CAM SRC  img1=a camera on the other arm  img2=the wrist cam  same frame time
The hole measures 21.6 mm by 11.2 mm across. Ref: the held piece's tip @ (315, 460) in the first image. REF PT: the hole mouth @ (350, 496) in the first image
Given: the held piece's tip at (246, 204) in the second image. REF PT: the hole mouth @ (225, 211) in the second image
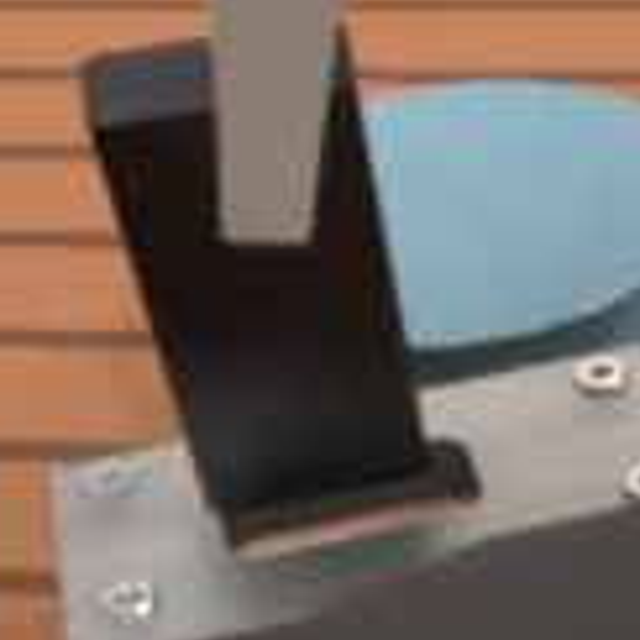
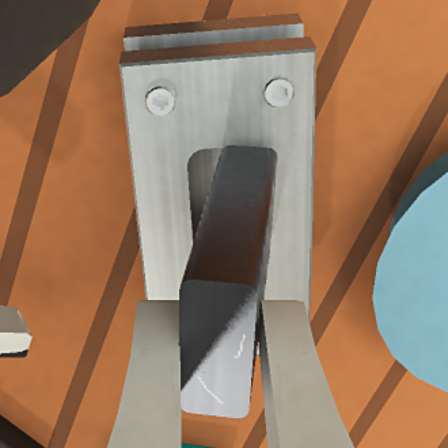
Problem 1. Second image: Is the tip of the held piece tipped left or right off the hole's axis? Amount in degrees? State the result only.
Right, 9°
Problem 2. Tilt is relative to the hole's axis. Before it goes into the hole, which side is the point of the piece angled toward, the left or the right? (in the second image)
It's angled toward the right.
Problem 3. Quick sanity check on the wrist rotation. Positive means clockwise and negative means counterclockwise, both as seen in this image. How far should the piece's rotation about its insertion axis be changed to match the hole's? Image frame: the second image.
-5°
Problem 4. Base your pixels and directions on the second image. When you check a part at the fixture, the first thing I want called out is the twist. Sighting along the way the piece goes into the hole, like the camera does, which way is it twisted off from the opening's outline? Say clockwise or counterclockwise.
clockwise
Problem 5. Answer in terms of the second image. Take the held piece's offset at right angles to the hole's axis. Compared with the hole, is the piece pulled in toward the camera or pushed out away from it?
Pulled in
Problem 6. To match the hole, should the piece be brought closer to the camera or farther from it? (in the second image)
Farther
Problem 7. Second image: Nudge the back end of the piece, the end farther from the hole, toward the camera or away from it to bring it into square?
Away from it
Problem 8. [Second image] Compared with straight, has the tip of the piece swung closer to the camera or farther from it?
farther
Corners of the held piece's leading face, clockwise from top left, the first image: (199, 445), (420, 406), (433, 475), (206, 516)
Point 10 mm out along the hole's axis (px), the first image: (329, 396)
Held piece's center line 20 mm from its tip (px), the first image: (269, 277)
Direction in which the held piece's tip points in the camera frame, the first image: [0.03, 0.63, 0.77]
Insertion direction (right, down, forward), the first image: [0.06, 0.75, 0.66]
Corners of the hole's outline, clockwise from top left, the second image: (186, 150), (260, 144), (262, 266), (194, 271)
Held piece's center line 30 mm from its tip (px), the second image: (224, 309)
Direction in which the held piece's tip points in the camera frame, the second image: [0.17, -0.53, 0.83]
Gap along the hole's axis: 2 mm
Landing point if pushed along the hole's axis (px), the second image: (244, 198)
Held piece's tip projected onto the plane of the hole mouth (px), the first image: (320, 480)
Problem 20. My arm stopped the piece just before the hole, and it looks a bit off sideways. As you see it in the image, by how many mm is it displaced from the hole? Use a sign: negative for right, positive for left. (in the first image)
+2 mm
